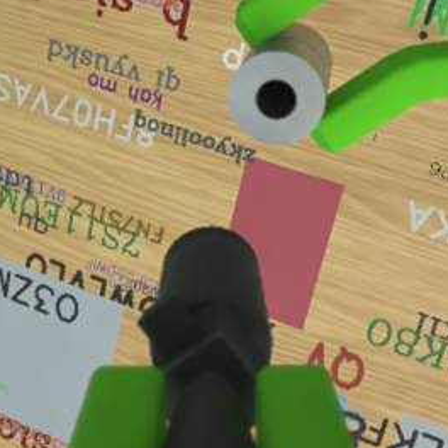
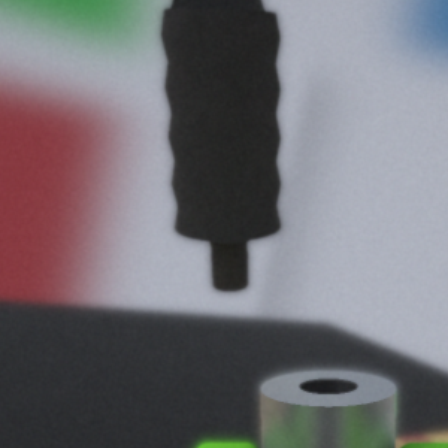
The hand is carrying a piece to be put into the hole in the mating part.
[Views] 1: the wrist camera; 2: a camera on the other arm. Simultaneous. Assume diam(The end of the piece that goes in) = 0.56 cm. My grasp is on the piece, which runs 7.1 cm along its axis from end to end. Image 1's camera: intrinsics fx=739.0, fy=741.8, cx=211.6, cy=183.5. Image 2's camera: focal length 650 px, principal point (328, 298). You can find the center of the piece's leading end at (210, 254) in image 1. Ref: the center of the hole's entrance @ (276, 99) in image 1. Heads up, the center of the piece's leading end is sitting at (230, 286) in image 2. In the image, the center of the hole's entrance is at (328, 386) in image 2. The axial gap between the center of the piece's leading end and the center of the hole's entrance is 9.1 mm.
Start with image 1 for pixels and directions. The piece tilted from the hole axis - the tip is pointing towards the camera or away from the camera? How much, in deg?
away, 13.5°
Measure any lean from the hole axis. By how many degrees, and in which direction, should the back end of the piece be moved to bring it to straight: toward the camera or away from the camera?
13.5°, away from the camera
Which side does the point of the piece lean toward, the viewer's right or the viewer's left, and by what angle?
The viewer's left, 7.2°
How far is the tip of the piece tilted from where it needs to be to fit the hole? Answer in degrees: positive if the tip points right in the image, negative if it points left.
-7.2°
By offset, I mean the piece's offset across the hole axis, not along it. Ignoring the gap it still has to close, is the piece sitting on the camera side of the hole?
No
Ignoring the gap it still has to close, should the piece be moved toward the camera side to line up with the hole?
Yes
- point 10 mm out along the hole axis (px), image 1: (268, 118)
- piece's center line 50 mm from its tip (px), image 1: (211, 413)
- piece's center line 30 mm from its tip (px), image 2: (222, 70)
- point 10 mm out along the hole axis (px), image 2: (328, 300)
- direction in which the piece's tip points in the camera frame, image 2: [-0.02, 0.92, 0.39]
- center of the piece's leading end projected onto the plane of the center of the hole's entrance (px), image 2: (231, 346)
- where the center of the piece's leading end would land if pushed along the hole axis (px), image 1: (220, 229)
